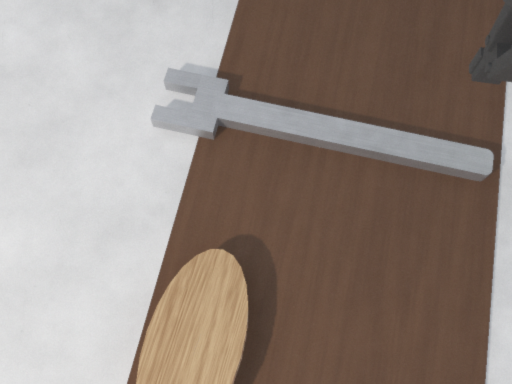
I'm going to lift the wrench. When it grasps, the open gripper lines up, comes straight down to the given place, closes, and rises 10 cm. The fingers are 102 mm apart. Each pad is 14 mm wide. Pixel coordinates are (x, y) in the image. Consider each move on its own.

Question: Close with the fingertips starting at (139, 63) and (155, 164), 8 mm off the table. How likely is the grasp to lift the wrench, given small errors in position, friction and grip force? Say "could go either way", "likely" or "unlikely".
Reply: unlikely

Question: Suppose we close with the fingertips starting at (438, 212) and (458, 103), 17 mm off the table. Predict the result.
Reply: The fingers miss it, and close on air.

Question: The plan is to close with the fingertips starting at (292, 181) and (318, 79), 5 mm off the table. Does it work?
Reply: Yes
